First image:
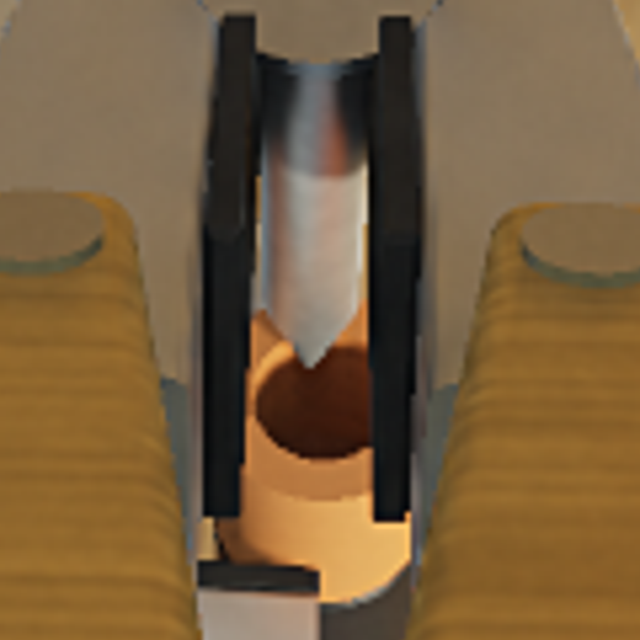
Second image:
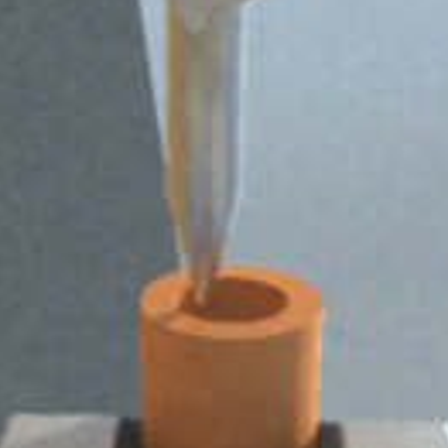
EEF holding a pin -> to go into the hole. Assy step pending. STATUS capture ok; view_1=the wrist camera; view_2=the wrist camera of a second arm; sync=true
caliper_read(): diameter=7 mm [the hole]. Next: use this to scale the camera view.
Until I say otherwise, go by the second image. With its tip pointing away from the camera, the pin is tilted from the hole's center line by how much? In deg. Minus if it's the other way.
0
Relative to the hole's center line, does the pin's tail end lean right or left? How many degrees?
0°
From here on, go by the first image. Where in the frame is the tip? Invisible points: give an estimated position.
(309, 360)
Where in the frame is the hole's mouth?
(323, 395)
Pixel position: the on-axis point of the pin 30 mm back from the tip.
(317, 19)
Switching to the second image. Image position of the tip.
(202, 302)
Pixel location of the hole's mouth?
(231, 300)
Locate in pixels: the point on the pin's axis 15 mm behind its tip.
(205, 49)
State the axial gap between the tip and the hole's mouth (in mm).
0 mm
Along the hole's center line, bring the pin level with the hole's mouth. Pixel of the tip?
(202, 304)
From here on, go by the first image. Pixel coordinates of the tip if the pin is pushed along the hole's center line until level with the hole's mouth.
(309, 362)
